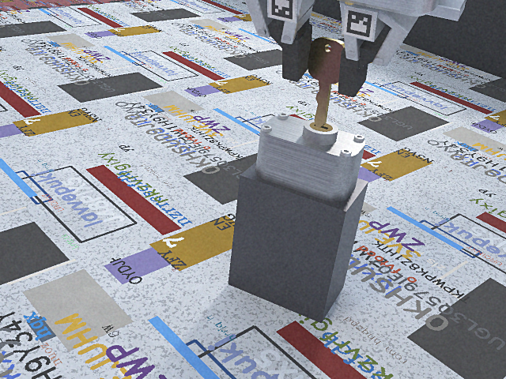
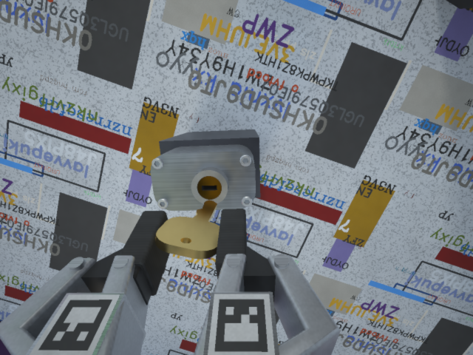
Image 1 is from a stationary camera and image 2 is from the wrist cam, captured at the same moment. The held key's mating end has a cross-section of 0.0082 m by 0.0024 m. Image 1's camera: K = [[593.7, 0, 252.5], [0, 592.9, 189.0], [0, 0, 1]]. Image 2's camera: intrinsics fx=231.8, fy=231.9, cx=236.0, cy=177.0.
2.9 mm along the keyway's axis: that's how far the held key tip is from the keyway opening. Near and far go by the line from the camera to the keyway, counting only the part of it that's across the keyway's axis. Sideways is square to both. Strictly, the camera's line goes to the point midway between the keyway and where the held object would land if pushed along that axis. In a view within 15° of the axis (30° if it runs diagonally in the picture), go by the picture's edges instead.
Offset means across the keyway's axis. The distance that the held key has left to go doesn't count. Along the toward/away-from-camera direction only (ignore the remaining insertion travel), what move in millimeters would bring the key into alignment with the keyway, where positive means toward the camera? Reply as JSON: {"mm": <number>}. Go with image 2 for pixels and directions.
{"mm": 6.5}
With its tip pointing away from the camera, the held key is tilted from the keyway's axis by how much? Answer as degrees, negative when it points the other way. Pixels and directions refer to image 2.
1
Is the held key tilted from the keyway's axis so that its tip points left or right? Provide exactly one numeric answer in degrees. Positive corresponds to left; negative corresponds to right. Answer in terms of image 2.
-4
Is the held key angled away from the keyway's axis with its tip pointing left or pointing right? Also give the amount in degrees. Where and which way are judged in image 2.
right, 4°
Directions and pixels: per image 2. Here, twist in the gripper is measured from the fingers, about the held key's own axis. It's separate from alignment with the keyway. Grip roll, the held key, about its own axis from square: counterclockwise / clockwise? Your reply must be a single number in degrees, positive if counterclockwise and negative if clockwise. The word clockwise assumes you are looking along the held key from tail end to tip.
-13
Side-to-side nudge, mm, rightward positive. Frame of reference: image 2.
-4.1 mm
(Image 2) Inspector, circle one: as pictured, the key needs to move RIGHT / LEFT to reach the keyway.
Left
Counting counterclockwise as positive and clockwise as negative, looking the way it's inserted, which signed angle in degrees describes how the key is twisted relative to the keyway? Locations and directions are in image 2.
-13°
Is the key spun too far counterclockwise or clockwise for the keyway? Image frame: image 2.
Clockwise
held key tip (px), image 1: (318, 126)
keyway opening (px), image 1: (321, 126)
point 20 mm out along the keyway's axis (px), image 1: (326, 95)
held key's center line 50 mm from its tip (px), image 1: (330, 42)
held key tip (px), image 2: (210, 202)
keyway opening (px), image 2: (209, 187)
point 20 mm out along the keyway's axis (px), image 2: (203, 200)
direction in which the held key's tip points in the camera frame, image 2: [0.09, -0.23, 0.97]
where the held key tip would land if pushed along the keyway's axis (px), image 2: (211, 200)
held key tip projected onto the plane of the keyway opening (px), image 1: (317, 131)
